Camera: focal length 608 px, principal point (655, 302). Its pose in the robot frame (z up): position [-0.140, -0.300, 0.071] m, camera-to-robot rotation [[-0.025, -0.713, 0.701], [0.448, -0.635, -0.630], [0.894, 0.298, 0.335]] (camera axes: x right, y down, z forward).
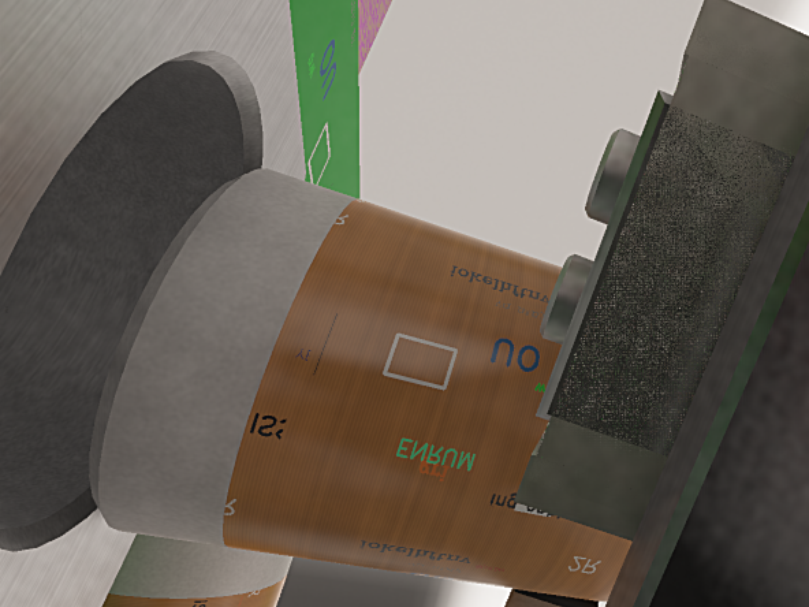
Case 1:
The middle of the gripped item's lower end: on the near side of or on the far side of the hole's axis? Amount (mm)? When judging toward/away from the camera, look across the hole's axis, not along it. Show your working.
Leading end at (198, 337), hole at (158, 291)
Gap along the axis ≈ 0.9 mm
Pushed straight in, it lands at (191, 335)
Its miss has a component of 47.9 px to the far side
Scale that way ≈ 2.47 px/mm
Offset = 47.9 / 2.47 = 19.4 mm
Answer: far side, 19.4 mm

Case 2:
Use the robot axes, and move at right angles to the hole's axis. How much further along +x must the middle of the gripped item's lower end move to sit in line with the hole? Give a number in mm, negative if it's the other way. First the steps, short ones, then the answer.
Move toward the bottom of the picture ≈ -4.8 mm, along [-0.82, -0.58, 0.00]
Move to the far side ≈ -19.4 mm, along [0.58, -0.82, 0.00]
x: -4.8 × -0.82 + -19.4 × 0.58 = -7.3 mm
Answer: -7.3

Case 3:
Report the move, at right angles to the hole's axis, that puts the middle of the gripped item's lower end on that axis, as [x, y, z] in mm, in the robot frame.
[-7.3, 18.7, 0.0]

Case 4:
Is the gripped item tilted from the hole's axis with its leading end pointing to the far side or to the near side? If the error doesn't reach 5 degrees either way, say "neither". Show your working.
If it were straight, the gripped item would be seen about 75° from end-on
It's seen about 75° from end-on
Its tail end leans 75 - 75 = 0°
Answer: neither

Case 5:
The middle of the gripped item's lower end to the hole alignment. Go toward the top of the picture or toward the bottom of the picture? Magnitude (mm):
up, 4.8 mm

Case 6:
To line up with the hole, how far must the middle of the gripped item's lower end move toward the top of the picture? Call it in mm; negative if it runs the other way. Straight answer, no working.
+4.8

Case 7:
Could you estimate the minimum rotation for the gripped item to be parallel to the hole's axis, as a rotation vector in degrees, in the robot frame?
[0, 0, 0]

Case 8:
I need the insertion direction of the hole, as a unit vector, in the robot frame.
[0.00, 0.00, -1.00]

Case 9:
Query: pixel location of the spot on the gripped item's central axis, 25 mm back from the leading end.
(364, 377)

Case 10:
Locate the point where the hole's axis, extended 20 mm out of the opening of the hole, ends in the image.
(323, 334)

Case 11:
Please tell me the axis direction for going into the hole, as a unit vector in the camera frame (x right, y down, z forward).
[-0.89, -0.30, -0.33]

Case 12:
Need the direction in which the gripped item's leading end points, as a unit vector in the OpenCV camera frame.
[-0.89, -0.30, -0.33]

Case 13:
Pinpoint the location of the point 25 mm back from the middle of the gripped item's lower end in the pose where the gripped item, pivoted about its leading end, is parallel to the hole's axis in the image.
(364, 377)
